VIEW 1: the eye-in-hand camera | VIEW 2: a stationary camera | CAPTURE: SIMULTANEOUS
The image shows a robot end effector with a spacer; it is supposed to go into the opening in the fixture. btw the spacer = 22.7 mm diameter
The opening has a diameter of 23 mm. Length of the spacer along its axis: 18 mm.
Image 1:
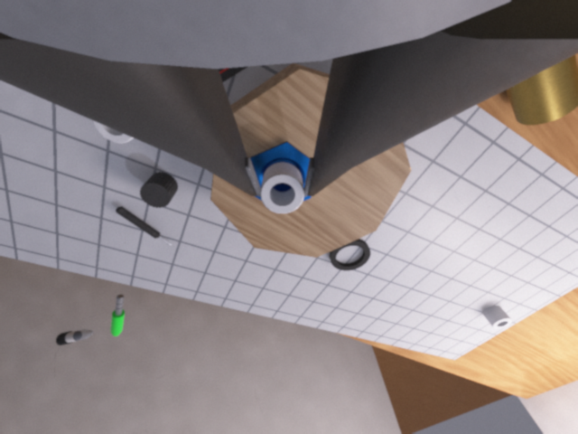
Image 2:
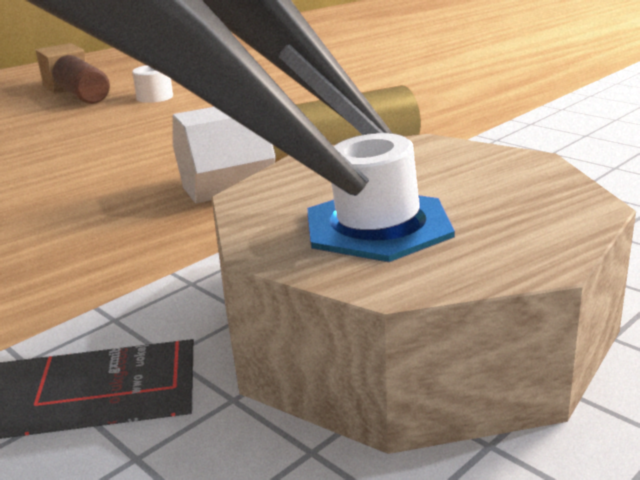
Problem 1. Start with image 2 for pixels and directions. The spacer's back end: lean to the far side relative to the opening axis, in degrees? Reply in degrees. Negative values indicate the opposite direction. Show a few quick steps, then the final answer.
Leading end at (377, 209)
10 mm back along its center line: (373, 176)
If it were straight, that would be at (376, 175)
The difference has a component of 0.2 px to the near side
At about 1.4 px/mm, that's 0.2 / 1.4 = 0.1 mm
Its back end leans asin(0.1 / 10) = 1° that way, so its leading end points to the far side
So: -1
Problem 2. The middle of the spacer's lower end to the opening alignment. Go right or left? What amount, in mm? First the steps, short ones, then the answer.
Leading end at (377, 209), opening at (377, 218)
Gap along the axis ≈ 2.7 mm
Pushed straight in, it lands at (377, 218)
Its miss has a component of 0.1 px left
Scale that way ≈ 3.64 px/mm
Offset = 0.1 / 3.64 = 0.0 mm
So: 0.0 mm
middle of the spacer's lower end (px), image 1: (282, 181)
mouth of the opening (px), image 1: (282, 179)
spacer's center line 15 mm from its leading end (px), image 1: (282, 192)
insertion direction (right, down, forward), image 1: [-0.06, -0.57, 0.82]
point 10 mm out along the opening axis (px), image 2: (376, 185)
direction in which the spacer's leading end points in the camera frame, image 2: [0.15, 0.88, 0.45]
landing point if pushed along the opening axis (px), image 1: (282, 179)
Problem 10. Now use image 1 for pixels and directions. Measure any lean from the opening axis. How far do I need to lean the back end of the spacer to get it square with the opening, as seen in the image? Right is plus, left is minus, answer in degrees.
2°
